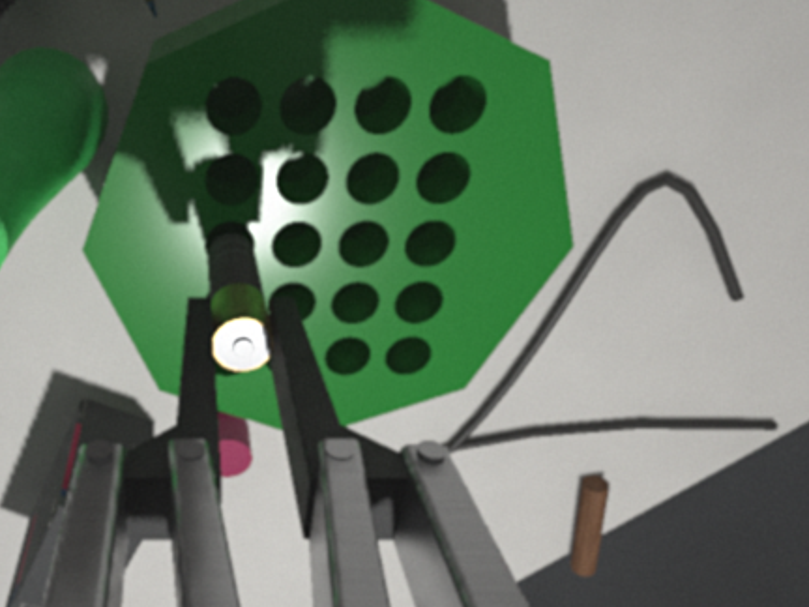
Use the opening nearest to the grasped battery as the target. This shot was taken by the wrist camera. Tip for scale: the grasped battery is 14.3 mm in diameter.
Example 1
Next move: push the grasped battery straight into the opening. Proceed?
Yes. It's lined up and straight, so push it straight in.
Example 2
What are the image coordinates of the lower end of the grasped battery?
[231, 255]
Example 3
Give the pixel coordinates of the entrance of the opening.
[229, 245]
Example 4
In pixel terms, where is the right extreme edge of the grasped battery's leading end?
[255, 252]
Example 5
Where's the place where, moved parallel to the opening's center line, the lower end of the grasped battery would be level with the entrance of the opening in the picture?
[229, 246]
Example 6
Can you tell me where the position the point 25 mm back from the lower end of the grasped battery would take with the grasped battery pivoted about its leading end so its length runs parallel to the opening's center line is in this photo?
[236, 295]
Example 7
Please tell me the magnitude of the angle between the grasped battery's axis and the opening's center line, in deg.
0
